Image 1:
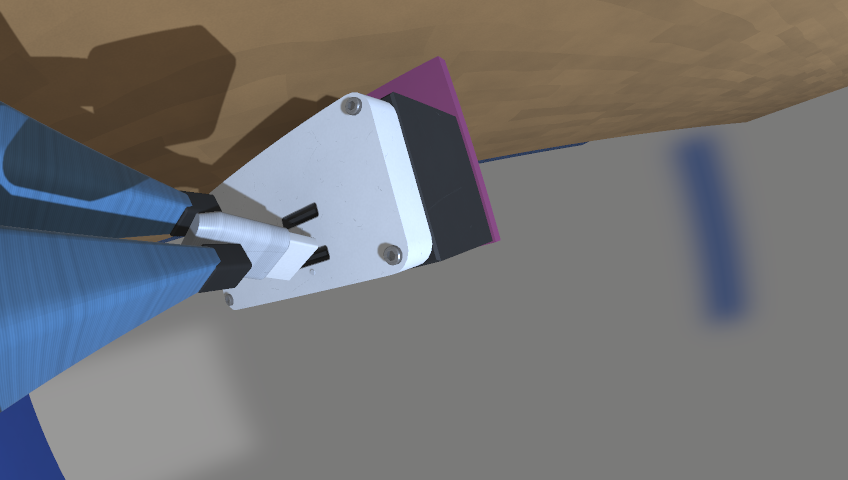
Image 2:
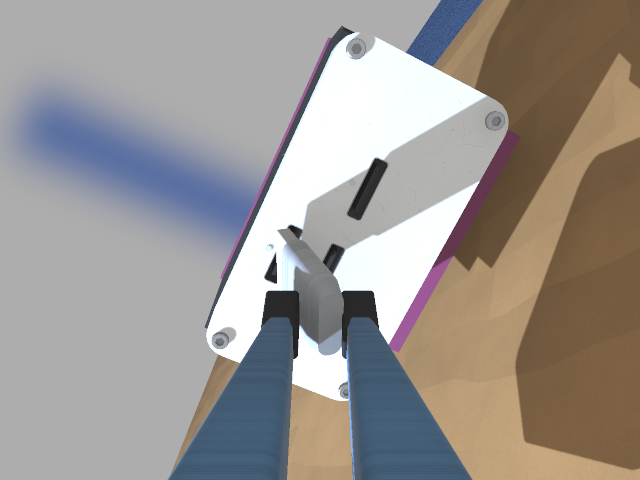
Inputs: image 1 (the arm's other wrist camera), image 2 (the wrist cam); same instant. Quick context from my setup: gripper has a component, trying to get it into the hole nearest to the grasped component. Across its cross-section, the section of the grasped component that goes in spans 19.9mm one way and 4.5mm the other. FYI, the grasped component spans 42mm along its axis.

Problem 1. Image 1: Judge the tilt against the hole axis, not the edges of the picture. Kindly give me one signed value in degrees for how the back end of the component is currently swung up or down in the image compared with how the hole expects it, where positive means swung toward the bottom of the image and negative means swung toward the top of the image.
-18°

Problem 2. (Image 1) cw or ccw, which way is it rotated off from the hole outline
ccw

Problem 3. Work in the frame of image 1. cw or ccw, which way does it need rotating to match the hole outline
cw

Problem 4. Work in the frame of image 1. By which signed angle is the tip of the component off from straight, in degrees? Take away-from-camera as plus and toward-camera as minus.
-3°
